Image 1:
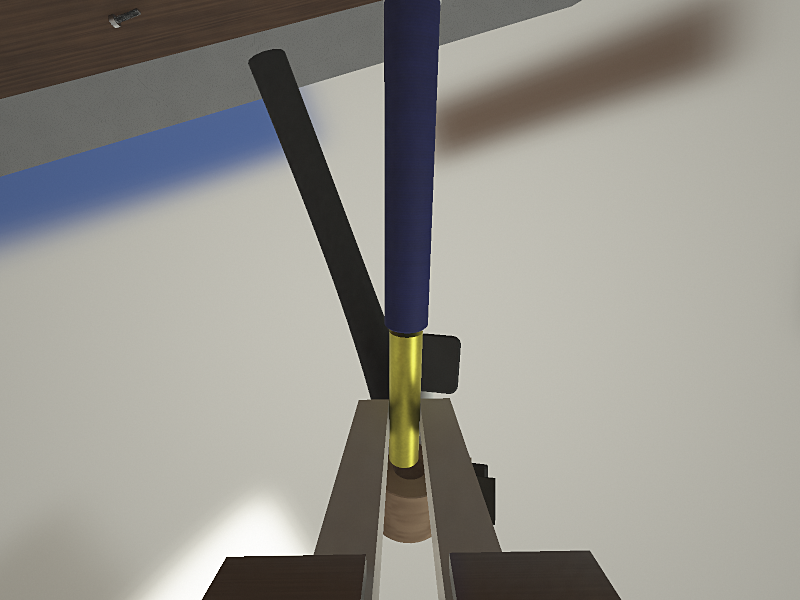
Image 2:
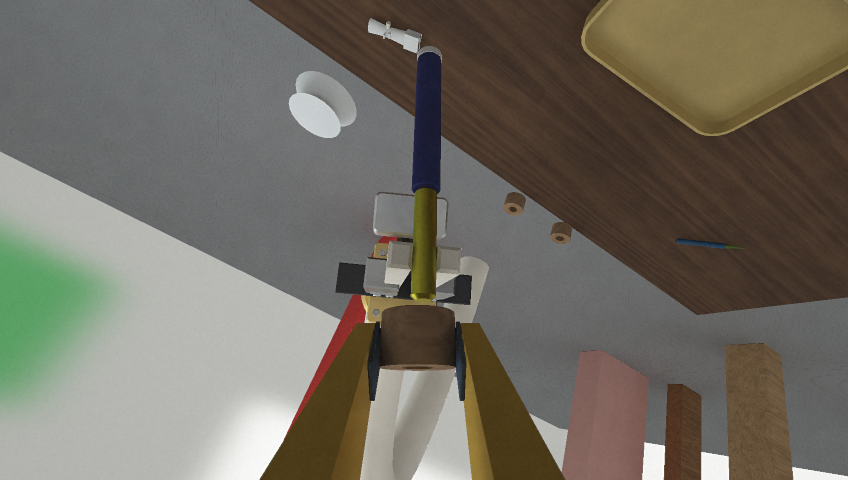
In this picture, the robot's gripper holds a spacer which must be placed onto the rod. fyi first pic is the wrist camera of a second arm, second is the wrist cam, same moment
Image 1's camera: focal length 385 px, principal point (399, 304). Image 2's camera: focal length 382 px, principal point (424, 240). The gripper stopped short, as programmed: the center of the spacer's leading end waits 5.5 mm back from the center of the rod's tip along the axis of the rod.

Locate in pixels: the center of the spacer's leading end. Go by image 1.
(409, 467)
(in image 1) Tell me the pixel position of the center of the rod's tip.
(403, 461)
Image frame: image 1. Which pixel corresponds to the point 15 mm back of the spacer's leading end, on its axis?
(407, 502)
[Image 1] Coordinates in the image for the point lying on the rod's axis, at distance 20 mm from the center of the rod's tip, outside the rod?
(402, 509)
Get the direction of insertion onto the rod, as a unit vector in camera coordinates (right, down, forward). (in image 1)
[0.01, -0.94, -0.33]
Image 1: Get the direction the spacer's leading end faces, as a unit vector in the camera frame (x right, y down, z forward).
[0.04, -0.95, -0.32]
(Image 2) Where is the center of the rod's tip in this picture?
(423, 300)
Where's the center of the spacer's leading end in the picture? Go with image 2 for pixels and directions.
(418, 313)
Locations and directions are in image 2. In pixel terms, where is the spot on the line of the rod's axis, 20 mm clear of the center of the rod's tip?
(421, 357)
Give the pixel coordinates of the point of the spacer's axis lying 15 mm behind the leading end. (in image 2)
(417, 357)
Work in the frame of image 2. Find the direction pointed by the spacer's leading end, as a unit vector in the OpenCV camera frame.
[0.00, -0.92, 0.39]
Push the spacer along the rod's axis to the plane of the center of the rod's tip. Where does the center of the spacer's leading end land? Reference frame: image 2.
(418, 297)
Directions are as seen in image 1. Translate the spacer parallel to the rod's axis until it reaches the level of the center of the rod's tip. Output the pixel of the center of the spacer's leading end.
(410, 453)
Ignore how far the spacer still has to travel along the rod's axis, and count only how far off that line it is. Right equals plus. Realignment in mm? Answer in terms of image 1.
-2.0 mm
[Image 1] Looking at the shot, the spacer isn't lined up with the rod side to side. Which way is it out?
Right
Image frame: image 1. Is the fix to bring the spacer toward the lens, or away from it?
Toward the lens, 3.5 mm.
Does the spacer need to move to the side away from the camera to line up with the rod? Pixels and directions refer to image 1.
No
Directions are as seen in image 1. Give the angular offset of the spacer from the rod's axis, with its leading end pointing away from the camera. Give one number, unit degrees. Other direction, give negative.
+1.0
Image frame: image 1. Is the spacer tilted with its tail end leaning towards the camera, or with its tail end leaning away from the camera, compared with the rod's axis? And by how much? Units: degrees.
Towards, 1.0°
